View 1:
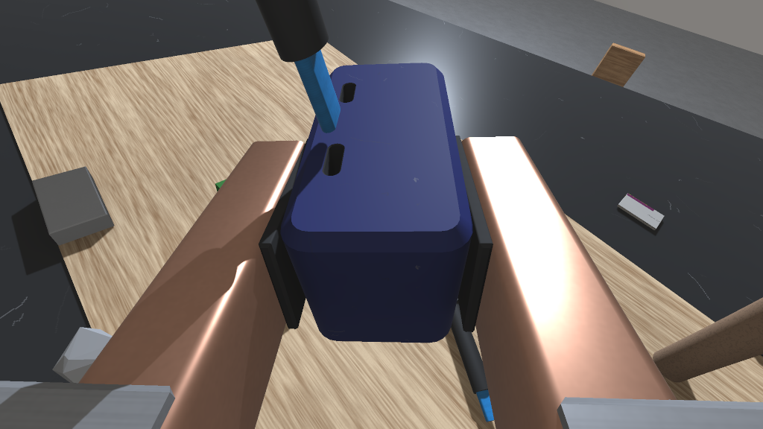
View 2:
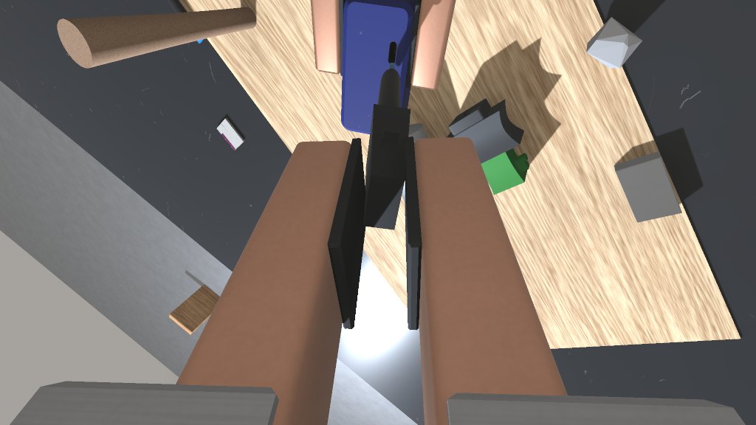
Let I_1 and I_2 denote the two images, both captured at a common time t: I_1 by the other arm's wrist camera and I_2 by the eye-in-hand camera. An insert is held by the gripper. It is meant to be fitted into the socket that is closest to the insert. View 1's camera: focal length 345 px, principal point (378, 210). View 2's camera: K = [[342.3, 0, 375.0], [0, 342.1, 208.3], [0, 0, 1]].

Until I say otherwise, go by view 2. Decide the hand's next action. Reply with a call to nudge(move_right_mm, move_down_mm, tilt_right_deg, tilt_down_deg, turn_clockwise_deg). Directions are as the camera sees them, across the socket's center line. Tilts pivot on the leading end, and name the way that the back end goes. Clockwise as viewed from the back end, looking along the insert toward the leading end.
nudge(-0.2, -6.6, -10, 0, -2)
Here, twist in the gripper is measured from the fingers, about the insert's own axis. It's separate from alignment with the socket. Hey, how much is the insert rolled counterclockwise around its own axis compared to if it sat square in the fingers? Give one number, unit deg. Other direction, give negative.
-10
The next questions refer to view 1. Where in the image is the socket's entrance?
(333, 158)
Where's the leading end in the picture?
(331, 120)
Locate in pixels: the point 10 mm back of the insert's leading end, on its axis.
(310, 62)
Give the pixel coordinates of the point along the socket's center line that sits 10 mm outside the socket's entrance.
(323, 102)
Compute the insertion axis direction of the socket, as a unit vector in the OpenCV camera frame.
[0.05, 0.69, 0.72]
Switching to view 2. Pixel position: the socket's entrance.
(392, 52)
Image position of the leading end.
(390, 72)
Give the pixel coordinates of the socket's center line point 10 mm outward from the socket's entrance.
(387, 59)
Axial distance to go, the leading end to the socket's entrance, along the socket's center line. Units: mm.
3.1 mm
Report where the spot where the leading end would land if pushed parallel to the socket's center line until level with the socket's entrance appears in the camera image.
(392, 70)
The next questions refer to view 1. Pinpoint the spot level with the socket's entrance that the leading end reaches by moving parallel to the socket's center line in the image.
(334, 135)
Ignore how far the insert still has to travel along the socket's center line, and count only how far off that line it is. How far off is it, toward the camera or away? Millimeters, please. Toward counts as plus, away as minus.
-6.6 mm
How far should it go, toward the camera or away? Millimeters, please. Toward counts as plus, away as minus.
+6.6 mm
